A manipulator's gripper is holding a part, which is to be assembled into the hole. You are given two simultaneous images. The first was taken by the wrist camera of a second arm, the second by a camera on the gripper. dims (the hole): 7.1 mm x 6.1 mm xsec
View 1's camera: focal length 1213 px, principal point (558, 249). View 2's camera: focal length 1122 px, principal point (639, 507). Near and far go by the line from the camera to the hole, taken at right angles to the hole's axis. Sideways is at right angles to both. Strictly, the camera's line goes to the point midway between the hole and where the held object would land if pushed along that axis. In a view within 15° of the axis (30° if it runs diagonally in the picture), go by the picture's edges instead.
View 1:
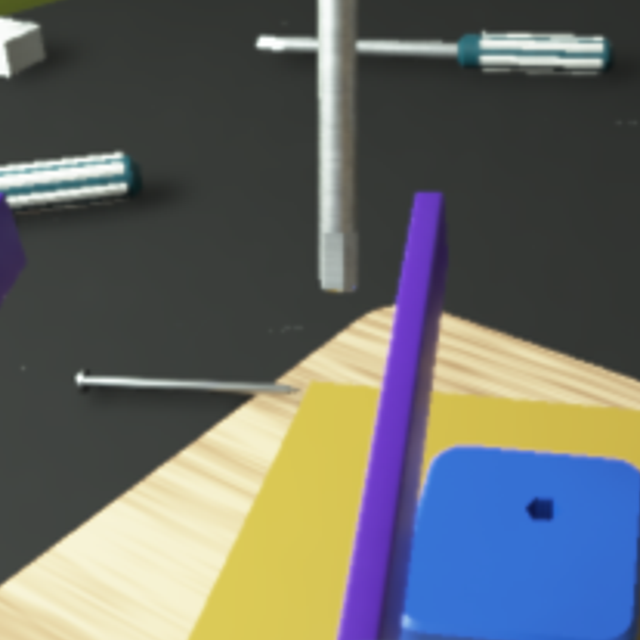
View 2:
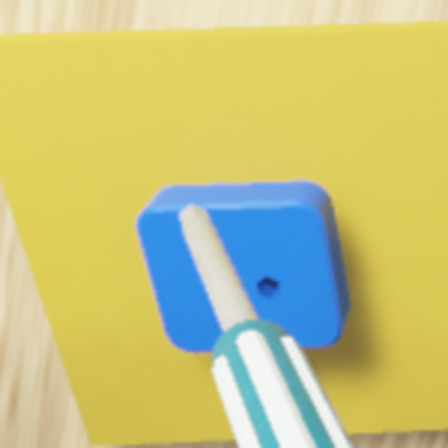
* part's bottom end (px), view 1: (338, 288)
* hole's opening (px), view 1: (543, 509)
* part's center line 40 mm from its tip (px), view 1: (338, 51)
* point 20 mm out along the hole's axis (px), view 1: (545, 424)
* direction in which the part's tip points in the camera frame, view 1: [-0.03, 0.99, 0.15]
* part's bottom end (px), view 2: (193, 218)
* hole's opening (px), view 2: (268, 287)
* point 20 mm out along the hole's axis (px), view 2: (253, 319)
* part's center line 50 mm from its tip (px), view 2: (226, 291)
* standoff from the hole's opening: 45 mm
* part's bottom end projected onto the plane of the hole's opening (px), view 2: (238, 155)
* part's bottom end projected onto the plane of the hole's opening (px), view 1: (352, 493)
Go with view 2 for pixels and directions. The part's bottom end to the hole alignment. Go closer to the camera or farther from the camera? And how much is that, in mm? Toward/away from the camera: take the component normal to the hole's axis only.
farther, 28 mm
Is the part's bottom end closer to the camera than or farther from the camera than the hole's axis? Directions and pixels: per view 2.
closer
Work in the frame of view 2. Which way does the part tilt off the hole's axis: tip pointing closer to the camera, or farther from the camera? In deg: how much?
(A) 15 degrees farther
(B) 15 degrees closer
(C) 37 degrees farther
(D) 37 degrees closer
A
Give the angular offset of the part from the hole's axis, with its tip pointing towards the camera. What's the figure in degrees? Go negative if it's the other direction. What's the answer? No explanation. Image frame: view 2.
-15
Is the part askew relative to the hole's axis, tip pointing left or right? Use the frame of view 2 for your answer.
left
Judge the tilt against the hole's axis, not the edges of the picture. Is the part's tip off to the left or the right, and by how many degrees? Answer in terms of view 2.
The left, 15°
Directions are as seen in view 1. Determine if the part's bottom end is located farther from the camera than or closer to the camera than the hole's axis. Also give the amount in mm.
farther, 7 mm
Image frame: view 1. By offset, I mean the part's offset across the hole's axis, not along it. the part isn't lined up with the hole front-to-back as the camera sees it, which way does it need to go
forward, toward the camera
